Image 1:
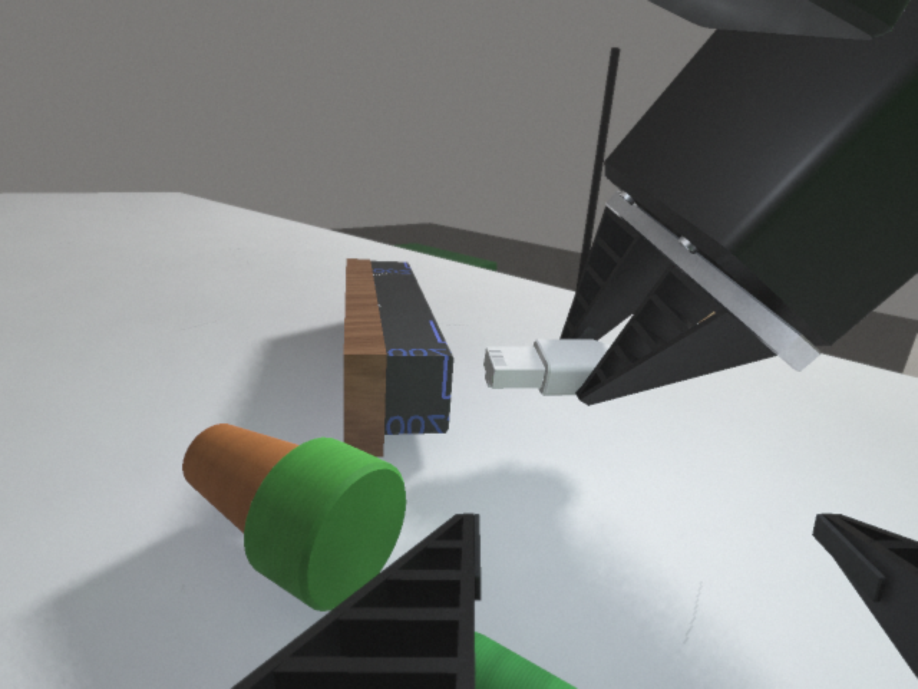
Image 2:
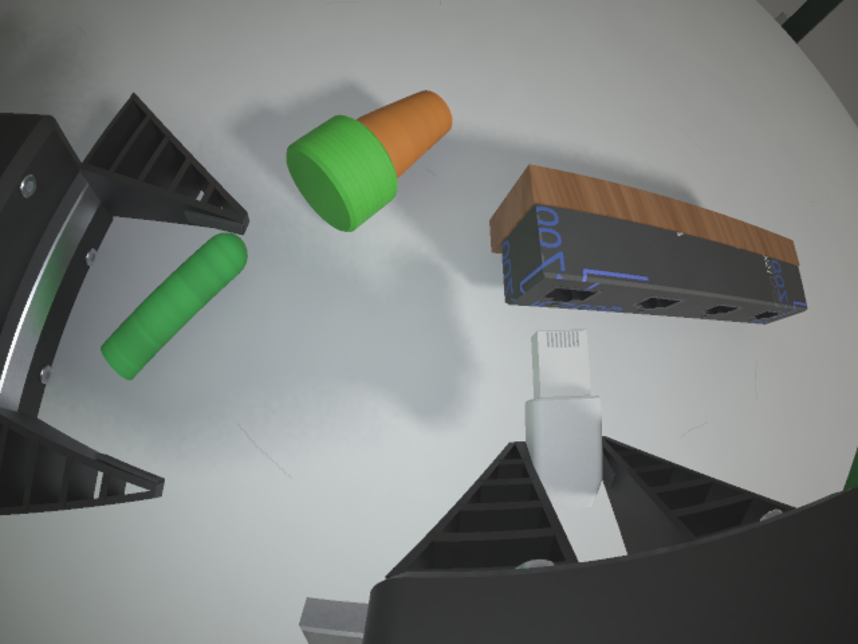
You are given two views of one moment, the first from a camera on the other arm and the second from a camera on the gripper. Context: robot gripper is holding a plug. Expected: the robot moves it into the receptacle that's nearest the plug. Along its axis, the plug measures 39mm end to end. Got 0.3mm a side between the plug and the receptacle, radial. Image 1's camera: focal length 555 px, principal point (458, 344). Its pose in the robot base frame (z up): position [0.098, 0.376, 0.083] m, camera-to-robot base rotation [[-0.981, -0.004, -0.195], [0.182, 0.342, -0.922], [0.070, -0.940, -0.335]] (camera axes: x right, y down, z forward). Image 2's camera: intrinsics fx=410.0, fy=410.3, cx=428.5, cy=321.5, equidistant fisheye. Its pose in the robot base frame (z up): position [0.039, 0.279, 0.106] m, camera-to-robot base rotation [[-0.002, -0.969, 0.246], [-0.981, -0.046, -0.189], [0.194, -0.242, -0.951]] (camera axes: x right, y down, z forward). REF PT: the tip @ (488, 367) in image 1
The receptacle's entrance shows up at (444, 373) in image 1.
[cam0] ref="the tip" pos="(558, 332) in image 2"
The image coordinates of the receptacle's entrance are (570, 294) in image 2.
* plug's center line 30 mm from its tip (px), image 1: (586, 366)
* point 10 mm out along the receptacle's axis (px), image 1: (477, 372)
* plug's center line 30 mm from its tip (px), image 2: (563, 465)
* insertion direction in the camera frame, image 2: [0.00, -0.97, 0.25]
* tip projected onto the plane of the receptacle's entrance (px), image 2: (554, 286)
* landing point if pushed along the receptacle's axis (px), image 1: (449, 367)

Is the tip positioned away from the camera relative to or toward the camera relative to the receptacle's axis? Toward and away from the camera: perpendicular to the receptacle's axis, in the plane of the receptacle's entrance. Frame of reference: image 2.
toward

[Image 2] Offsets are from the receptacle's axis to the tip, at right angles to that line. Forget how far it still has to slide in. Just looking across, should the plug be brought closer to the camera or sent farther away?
farther away

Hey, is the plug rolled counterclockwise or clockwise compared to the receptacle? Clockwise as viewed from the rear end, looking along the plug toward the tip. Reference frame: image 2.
counterclockwise
